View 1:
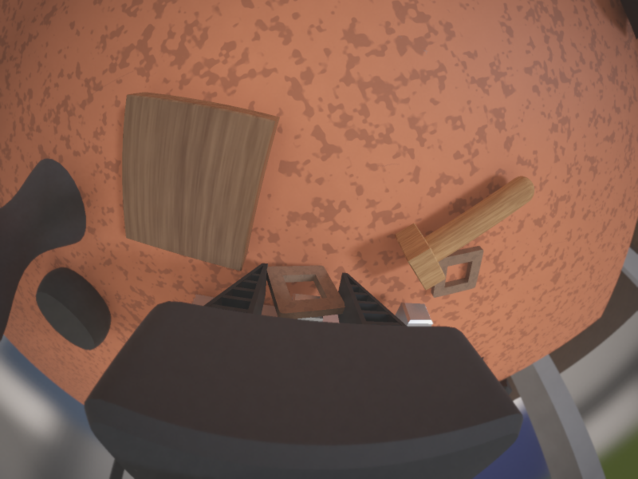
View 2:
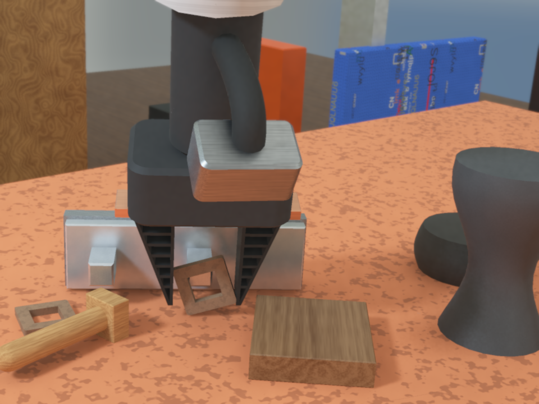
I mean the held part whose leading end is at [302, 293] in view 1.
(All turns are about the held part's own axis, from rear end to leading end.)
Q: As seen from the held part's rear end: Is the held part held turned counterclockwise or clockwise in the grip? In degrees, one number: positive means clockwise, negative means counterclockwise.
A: -18
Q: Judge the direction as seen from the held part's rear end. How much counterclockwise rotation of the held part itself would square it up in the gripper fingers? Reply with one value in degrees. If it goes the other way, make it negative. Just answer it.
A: -18
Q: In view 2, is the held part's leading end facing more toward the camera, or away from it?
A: Away
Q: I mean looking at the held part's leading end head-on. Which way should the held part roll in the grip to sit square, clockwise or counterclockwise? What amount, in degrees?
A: Counterclockwise, 18°
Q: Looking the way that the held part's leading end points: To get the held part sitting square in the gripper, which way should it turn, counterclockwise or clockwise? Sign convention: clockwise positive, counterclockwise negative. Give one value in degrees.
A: 18
